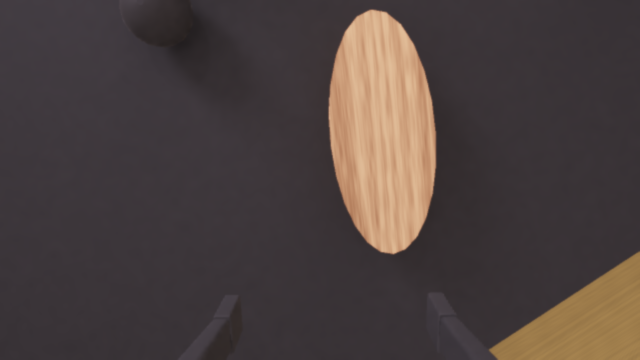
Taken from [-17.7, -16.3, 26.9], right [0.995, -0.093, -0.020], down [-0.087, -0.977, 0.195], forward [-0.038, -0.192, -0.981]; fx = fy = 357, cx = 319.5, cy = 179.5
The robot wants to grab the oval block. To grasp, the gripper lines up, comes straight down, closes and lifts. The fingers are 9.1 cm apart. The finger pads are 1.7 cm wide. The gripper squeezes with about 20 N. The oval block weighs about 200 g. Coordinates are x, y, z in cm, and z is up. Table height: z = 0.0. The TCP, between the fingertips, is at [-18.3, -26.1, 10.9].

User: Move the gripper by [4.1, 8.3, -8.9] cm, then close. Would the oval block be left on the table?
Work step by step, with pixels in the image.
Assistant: Open fingertips: [314, 127] and [446, 124]
Their height above the table: 2.0 cm
Way in: clear.
The fingers overlap it by 2.4 cm from their tips.
Width at the pads: 6.5 cm
Once gripped, the pads press on it head-on.
Weight: about 200 g
Center of mass: [378, 137], 0.7 cm horizontally from the middle of where it's gripped
The pads can hold that.
Answer: No
